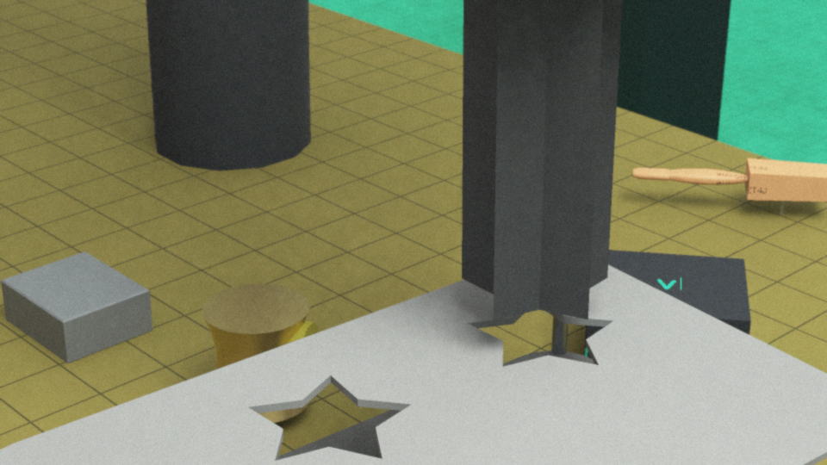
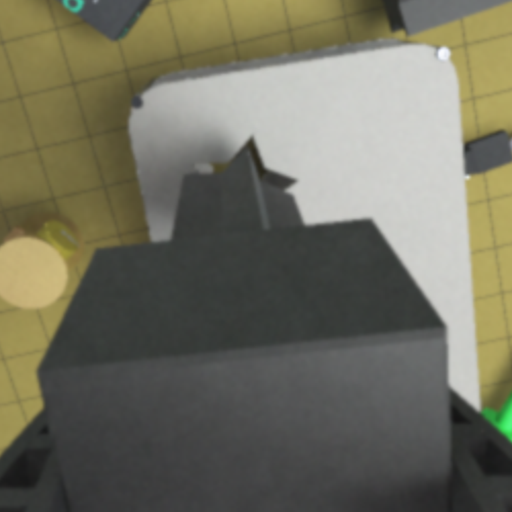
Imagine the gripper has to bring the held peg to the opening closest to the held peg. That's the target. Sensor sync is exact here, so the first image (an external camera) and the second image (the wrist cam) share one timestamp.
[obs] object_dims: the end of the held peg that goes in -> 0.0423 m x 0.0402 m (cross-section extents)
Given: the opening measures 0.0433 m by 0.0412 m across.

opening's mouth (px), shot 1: (543, 333)
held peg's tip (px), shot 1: (536, 289)
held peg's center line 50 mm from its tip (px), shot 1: (541, 126)
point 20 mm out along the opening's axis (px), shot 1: (546, 271)
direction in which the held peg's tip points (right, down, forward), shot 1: [0.01, 0.90, 0.43]
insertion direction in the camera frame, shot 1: [0.00, 0.90, 0.43]
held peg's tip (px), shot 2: (235, 201)
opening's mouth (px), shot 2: (243, 189)
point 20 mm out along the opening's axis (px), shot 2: (245, 205)
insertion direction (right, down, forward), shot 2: [-0.01, -0.23, 0.97]
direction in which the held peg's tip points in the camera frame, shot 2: [-0.01, -0.24, 0.97]
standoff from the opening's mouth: 12.9 mm
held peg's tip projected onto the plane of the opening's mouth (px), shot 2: (234, 190)
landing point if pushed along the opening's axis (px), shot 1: (534, 328)
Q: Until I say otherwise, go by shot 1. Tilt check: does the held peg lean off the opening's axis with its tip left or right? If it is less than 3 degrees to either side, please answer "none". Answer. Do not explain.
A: none
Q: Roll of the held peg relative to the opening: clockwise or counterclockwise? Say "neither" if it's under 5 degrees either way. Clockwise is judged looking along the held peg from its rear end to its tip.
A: neither
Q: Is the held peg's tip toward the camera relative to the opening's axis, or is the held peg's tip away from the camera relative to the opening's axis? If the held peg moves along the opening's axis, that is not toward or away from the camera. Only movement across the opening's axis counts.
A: away
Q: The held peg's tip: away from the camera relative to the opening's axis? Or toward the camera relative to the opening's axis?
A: away
